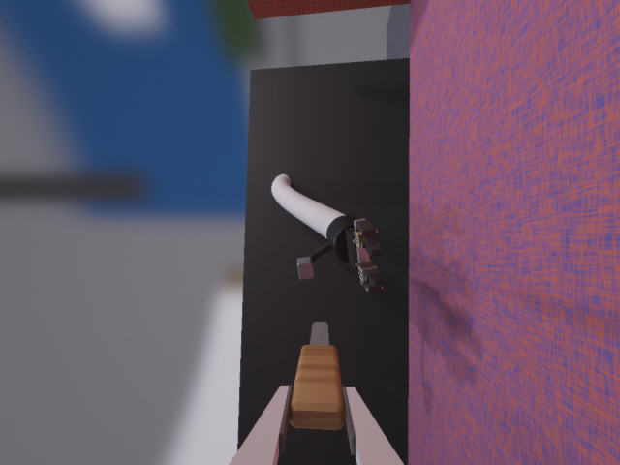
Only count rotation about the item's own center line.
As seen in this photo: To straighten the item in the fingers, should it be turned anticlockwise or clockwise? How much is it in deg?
0 degrees
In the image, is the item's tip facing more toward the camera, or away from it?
Away
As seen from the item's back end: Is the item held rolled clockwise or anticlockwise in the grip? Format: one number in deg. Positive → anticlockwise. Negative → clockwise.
0
